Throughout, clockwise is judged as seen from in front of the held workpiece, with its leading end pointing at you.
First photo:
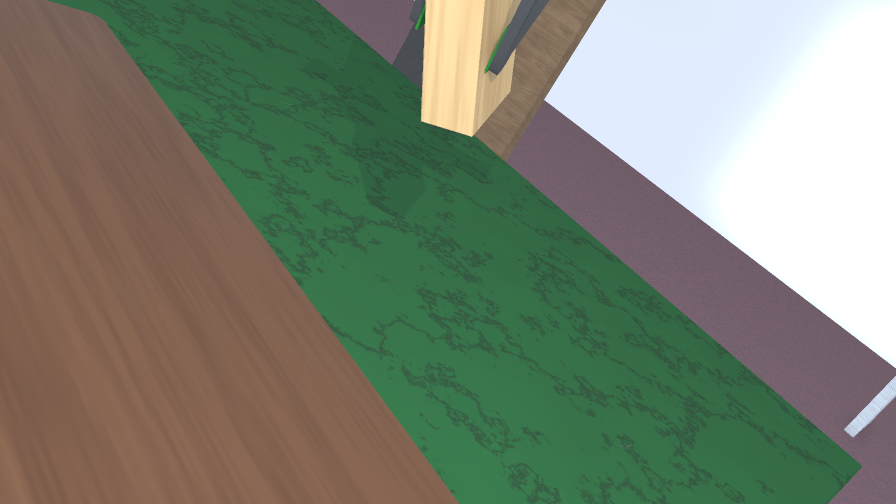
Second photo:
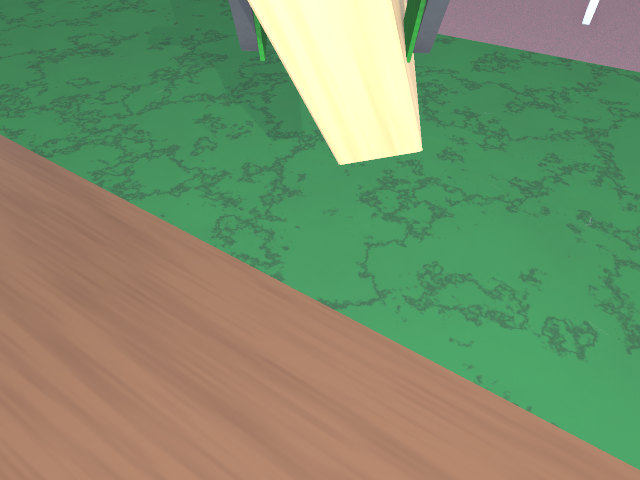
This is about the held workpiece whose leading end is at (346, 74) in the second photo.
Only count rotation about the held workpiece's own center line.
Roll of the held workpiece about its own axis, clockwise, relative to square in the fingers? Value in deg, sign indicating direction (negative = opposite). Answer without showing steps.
-19
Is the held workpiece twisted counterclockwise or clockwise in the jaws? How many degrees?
19° counterclockwise
